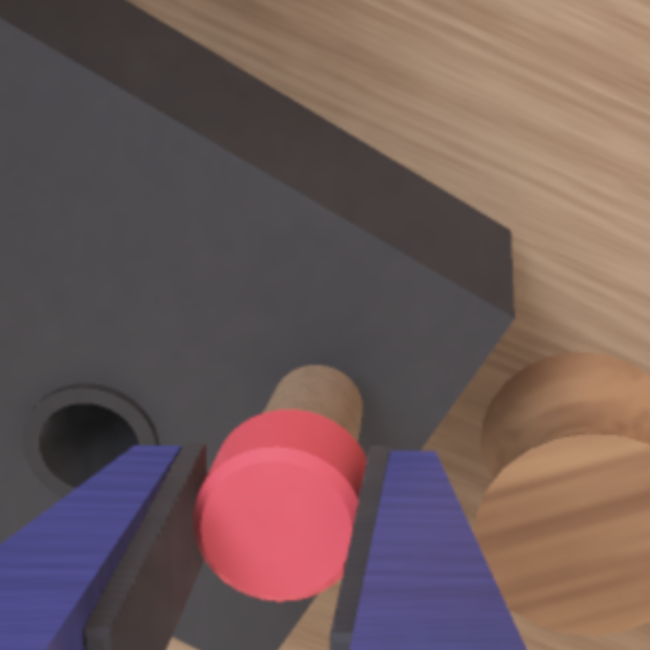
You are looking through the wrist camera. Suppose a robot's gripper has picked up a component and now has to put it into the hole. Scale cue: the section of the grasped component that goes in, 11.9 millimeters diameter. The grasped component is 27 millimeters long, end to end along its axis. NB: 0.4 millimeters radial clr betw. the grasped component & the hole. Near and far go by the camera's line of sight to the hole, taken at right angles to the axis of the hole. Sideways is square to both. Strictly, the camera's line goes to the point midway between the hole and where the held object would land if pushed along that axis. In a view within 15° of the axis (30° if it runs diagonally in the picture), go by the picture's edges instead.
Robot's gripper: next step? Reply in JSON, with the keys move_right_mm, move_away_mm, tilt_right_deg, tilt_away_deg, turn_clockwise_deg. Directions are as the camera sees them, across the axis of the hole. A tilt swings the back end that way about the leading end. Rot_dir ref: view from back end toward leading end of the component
{"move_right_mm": -23.2, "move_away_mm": 19.6, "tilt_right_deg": 2, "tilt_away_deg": 5, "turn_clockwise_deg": 0}
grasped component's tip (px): [317, 407]
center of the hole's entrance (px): [89, 447]
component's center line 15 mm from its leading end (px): [297, 468]
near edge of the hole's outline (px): [106, 407]
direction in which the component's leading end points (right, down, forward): [0.00, -0.22, 0.97]
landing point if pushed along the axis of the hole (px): [321, 392]
